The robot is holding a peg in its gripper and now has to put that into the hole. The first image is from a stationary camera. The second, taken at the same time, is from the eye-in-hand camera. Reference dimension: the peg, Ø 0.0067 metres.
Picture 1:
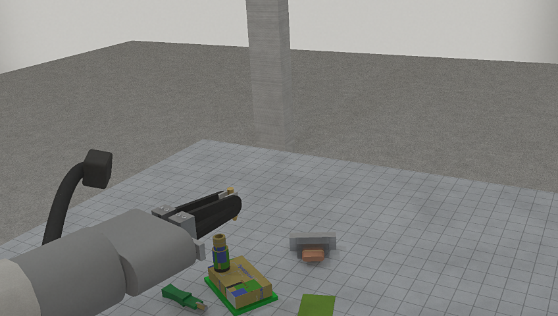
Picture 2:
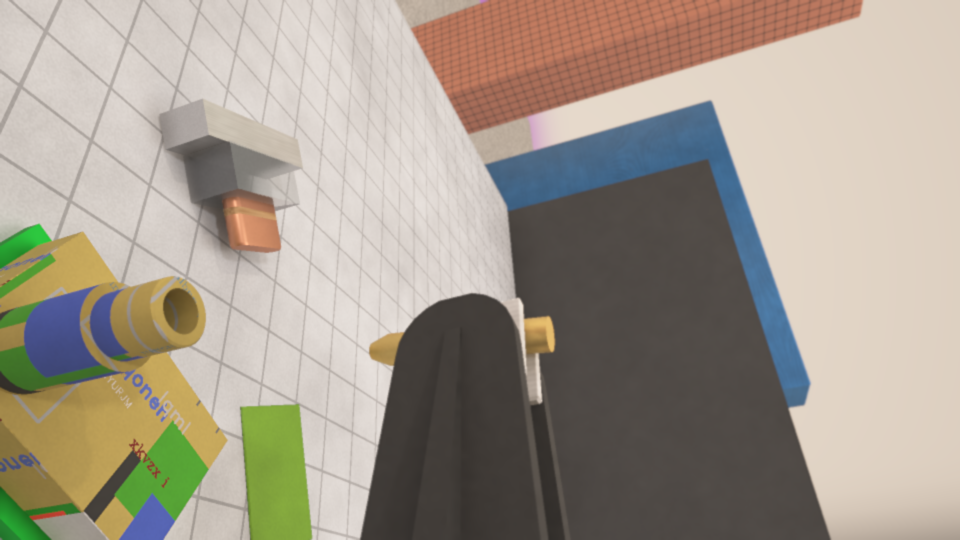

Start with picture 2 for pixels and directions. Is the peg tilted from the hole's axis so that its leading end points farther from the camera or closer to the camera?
Farther

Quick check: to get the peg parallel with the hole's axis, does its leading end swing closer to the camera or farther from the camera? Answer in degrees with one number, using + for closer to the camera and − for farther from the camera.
2

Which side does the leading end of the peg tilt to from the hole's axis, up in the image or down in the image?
Up

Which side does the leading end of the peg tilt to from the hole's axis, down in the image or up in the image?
Up

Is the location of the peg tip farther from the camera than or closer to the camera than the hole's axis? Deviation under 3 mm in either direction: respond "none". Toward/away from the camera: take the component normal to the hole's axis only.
Farther

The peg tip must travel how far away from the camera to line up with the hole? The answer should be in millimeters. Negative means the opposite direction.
-19.9
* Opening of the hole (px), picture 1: (218, 236)
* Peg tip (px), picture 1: (234, 220)
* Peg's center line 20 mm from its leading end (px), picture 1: (232, 203)
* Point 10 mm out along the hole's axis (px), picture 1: (218, 228)
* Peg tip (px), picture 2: (373, 351)
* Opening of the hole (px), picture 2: (181, 311)
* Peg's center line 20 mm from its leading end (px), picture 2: (463, 342)
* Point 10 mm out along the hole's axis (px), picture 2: (225, 299)
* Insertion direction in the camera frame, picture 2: [-0.94, 0.22, 0.26]
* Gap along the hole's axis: 26.9 mm
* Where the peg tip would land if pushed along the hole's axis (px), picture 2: (263, 374)
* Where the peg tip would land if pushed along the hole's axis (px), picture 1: (236, 242)
